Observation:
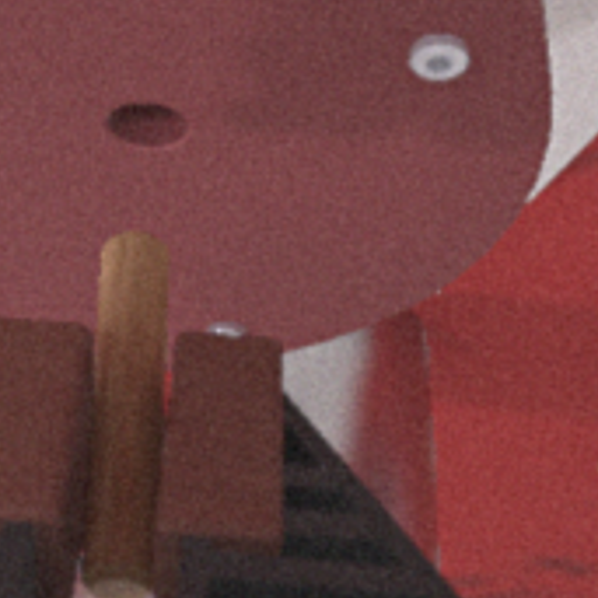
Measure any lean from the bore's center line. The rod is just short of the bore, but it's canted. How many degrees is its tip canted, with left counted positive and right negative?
+3°
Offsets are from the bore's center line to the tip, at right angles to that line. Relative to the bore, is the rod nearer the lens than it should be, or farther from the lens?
Nearer
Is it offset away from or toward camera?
Toward
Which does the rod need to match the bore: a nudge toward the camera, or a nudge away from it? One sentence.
It needs a nudge away from the camera.
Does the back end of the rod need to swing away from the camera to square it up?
Yes
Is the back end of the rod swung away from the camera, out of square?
No
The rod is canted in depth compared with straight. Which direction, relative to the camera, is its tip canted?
Away from the camera
